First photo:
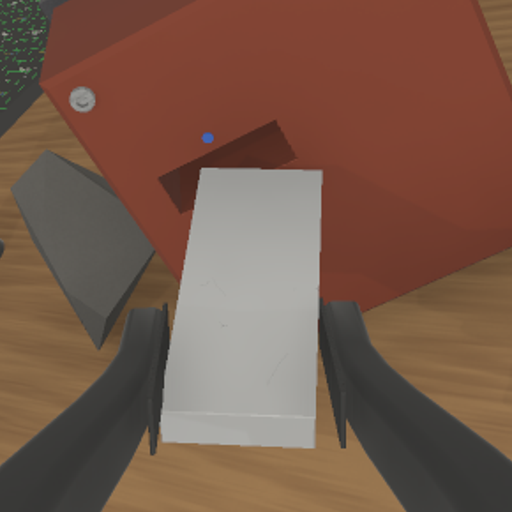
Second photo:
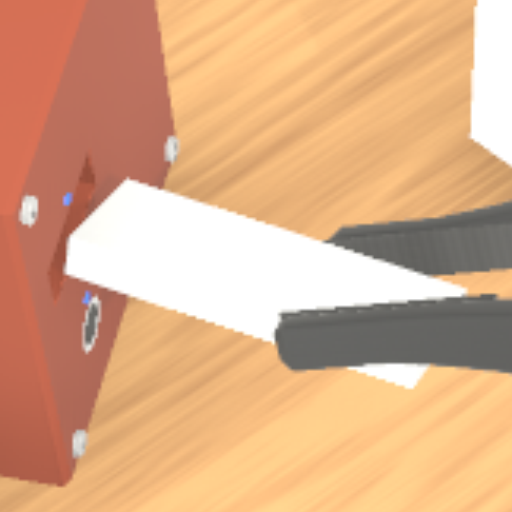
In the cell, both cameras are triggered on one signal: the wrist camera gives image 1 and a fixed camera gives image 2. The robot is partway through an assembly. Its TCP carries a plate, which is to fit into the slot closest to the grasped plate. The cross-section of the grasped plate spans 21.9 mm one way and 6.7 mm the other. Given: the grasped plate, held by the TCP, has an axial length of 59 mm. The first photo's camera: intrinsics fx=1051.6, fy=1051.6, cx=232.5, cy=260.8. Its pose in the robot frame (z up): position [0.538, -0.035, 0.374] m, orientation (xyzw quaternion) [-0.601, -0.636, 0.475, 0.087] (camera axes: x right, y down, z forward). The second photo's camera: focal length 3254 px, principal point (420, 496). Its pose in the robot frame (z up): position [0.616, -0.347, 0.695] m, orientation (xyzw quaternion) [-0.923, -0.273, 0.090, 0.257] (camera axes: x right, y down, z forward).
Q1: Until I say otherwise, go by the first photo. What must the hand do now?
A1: Tilt the plate's tail end 9° right and 4° to the near side, pivoting on its tip. Roll it 26° counterclockwise, as seen from its tail end. Shift the plate 5.9 mm left and 3.0 mm to the near side. Then slide it straight in.

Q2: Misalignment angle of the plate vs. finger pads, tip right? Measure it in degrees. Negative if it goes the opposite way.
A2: +6
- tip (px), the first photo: (261, 183)
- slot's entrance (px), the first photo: (227, 168)
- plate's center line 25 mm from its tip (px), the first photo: (252, 272)
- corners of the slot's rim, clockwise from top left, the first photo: (157, 178), (275, 120), (296, 158), (181, 214)
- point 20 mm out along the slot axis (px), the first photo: (234, 228)
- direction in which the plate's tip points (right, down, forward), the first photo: [0.08, -0.65, 0.76]
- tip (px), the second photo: (95, 225)
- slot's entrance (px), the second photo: (72, 227)
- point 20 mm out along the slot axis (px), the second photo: (195, 247)
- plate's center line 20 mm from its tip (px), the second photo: (210, 262)
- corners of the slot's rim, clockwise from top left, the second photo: (89, 149), (95, 184), (55, 306), (48, 272)
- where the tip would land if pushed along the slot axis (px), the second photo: (83, 223)
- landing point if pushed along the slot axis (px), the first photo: (260, 177)

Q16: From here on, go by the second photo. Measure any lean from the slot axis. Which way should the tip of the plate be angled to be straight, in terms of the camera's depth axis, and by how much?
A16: Toward the camera, 5°

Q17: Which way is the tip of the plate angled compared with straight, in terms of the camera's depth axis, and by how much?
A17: Away from the camera, 5°
